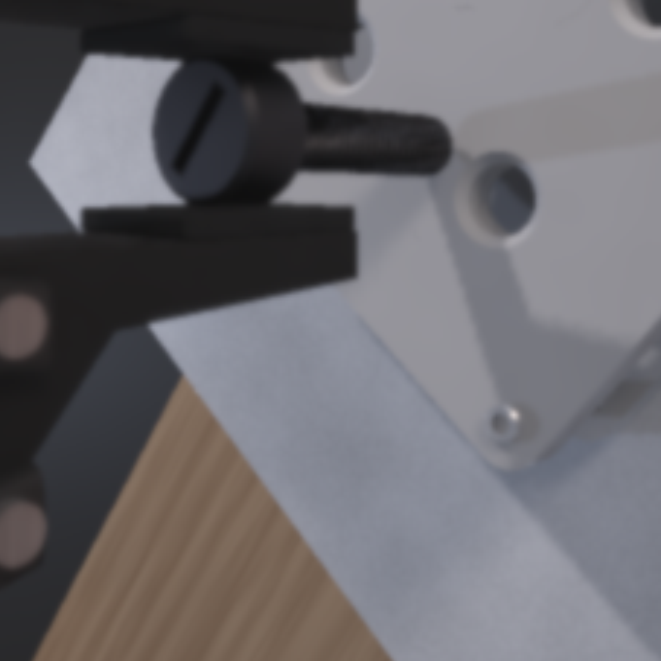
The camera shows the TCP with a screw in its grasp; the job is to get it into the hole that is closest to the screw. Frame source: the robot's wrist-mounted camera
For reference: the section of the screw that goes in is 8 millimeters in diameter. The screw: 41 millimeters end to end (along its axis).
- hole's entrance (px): [496, 199]
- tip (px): [428, 146]
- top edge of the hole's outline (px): [499, 162]
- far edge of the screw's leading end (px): [404, 144]
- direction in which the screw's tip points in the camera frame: [0.65, 0.03, 0.76]
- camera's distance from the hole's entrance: 13.6 cm
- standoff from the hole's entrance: 3.3 mm
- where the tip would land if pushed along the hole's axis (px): [442, 147]
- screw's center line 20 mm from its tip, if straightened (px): [334, 136]
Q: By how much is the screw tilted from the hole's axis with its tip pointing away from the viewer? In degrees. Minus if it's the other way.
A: -2
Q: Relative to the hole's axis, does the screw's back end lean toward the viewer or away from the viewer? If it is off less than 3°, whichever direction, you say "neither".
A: neither
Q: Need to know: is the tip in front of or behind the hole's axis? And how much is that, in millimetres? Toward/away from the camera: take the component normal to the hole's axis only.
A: 8.5 mm behind
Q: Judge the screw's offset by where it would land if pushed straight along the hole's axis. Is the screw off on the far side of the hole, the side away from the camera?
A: Yes
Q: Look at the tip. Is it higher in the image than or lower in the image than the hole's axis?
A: higher
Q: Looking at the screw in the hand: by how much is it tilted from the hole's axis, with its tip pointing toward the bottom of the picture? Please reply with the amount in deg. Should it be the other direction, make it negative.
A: -1
